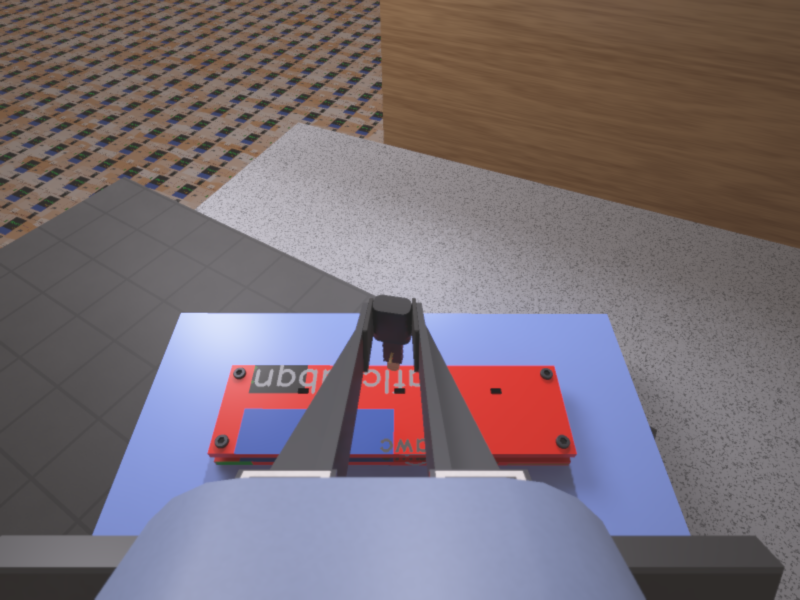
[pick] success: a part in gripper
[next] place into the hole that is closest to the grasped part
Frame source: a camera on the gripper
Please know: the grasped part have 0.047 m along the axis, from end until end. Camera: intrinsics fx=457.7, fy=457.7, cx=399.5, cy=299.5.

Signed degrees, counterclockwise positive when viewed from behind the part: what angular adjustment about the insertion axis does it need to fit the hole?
+10.3
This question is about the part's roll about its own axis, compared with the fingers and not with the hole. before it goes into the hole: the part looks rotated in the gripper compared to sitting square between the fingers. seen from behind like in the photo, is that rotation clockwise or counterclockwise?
clockwise
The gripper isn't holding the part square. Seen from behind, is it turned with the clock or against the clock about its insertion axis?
It's turned with the clock.
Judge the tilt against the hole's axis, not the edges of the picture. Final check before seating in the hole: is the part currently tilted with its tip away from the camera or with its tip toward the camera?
It is tilted with its tip 1.7° away from the camera.
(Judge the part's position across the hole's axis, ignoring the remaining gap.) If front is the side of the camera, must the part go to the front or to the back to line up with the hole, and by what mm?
To the back, 5.1 mm.
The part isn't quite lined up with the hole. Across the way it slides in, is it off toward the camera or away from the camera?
toward
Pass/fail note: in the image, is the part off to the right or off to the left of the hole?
Off to the left
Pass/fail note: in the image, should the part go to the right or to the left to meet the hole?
To the right
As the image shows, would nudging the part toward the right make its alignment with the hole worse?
No
